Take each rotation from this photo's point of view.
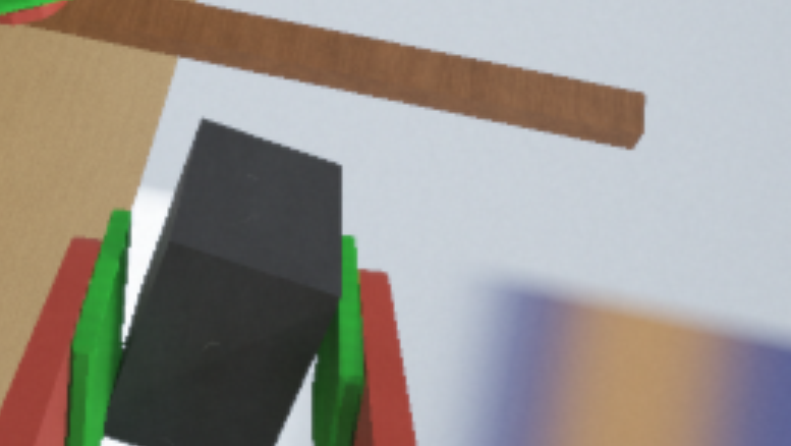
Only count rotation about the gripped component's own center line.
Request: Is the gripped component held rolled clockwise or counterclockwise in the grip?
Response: clockwise
